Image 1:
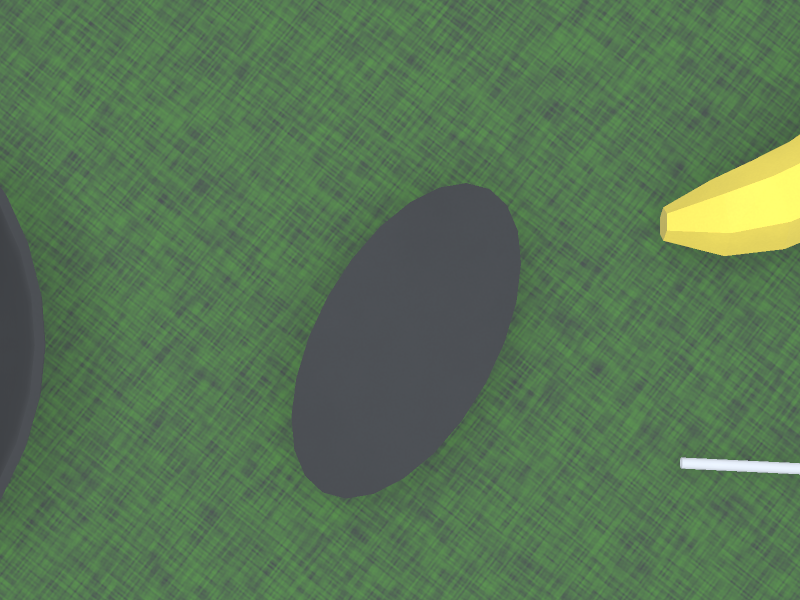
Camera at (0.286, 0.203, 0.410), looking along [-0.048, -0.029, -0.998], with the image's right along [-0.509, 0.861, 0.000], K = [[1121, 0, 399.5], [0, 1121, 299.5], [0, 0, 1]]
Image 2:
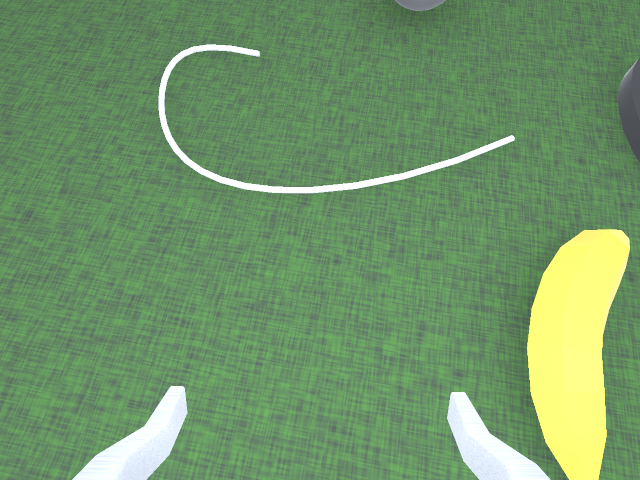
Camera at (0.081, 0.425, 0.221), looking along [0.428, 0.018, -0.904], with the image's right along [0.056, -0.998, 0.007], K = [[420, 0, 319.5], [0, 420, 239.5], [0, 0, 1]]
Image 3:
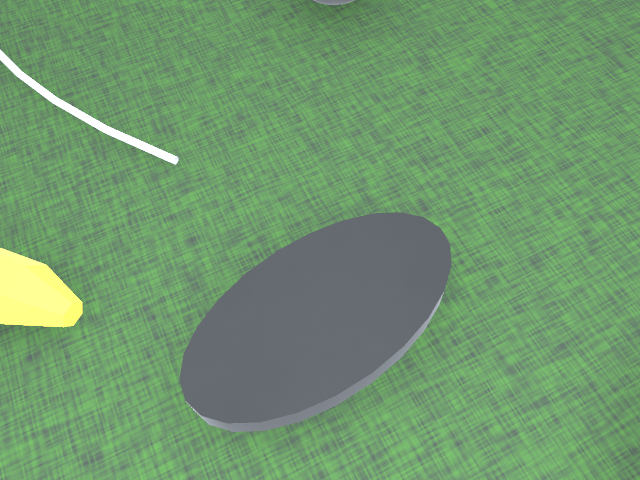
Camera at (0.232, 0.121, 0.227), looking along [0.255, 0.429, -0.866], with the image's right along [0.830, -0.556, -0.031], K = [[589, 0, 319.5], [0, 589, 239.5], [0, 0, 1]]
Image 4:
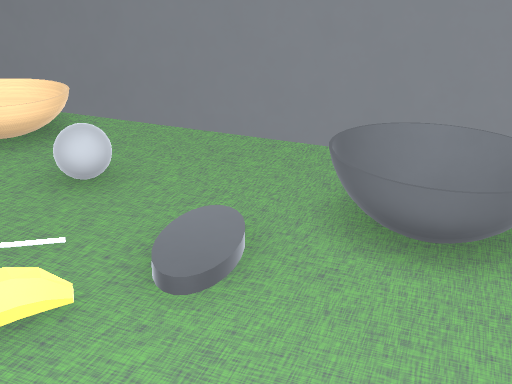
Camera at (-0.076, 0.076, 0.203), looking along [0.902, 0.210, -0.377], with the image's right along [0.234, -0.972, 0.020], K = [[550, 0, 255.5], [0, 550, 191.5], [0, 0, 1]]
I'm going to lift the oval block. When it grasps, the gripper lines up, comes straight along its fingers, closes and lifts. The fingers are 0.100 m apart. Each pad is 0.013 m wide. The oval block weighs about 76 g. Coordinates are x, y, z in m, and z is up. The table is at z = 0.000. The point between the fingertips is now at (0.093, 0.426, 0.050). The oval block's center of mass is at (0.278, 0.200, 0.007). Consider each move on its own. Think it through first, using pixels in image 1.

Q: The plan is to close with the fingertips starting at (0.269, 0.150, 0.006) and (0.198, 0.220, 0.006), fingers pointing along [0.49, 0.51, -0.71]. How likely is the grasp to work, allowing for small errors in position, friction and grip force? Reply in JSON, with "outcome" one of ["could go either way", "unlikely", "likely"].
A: Open fingertips: (300, 249) and (566, 178)
Their height above the table: 0.006 m
Way in: clear.
The fingers overlap it by 0.011 m from their tips.
They meet a corner or a slope.
That's too steep for friction to hold.
Answer: {"outcome": "unlikely"}

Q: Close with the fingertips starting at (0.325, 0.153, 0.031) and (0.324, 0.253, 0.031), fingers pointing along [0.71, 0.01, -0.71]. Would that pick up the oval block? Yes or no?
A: Open fingertips: (214, 387) and (472, 535)
Their height above the table: 0.031 m
Way in: clear.
Between the pads: nothing. They close 0.017 m to the side of it.
Answer: No
